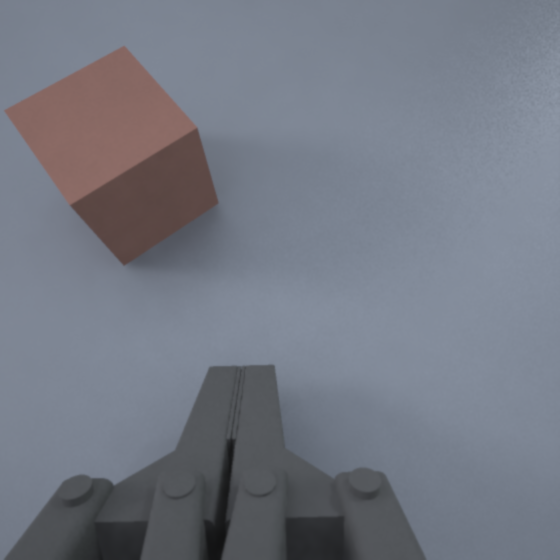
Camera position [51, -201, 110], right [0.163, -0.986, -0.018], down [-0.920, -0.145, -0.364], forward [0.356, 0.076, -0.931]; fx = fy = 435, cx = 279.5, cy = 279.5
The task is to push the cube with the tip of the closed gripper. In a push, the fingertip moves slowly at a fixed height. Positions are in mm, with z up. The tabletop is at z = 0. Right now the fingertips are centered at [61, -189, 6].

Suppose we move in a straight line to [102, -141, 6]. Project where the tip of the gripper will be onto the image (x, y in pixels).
[98, 214]

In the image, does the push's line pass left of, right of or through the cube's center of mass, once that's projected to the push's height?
Left of it

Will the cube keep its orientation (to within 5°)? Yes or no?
No

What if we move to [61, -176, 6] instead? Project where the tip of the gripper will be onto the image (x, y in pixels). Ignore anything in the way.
[186, 383]
